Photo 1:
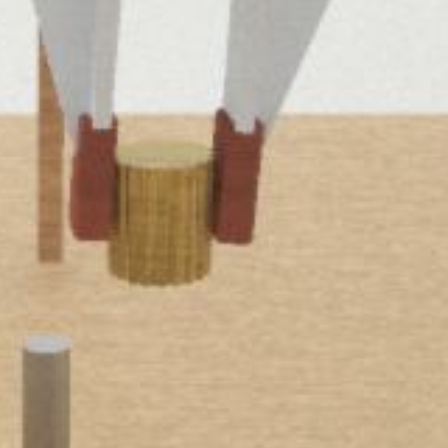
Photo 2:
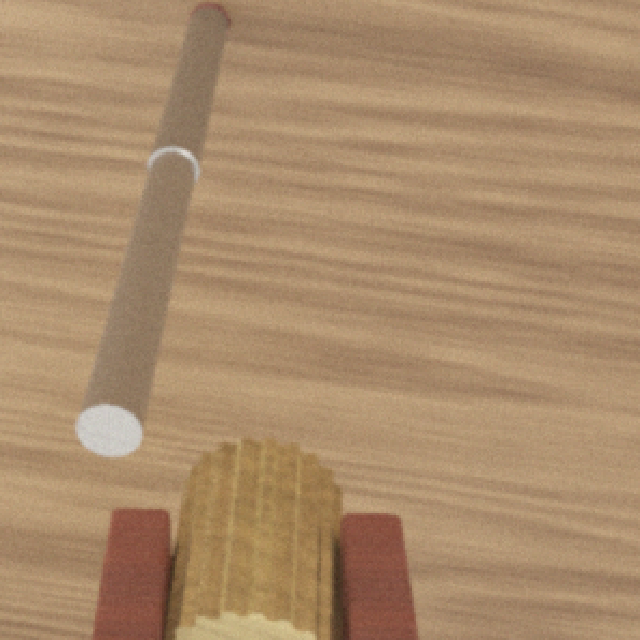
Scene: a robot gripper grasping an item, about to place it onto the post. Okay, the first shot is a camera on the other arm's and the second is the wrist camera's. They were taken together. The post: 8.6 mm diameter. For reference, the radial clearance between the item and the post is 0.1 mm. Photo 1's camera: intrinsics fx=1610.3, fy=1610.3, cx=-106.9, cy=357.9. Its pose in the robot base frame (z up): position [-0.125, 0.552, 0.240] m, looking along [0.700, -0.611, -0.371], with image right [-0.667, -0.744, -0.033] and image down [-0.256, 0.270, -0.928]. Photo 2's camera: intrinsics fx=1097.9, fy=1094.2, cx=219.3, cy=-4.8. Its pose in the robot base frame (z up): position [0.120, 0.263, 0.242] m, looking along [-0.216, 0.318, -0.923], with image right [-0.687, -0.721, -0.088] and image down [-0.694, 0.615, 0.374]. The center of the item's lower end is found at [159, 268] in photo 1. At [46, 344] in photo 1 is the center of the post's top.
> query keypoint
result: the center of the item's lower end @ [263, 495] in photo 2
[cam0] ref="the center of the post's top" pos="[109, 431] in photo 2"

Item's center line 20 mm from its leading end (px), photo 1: [161, 161]
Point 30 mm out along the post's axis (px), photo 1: [46, 183]
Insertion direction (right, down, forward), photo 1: [0.03, 0.93, 0.37]
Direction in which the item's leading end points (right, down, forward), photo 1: [0.04, 0.91, 0.40]
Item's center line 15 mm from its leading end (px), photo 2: [253, 615]
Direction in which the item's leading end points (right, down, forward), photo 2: [0.10, -0.41, 0.91]
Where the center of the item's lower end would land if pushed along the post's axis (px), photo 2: [268, 416]
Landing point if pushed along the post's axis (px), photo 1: [157, 334]

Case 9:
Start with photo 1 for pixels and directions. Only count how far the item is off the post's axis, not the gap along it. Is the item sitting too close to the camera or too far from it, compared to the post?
Too far

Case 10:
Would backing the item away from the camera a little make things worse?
Yes

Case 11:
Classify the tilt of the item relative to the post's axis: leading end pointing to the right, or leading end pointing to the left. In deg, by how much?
0°

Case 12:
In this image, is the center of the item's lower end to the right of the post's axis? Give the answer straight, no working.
Yes

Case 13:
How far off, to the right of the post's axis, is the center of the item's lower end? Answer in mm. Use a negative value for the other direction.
19.9
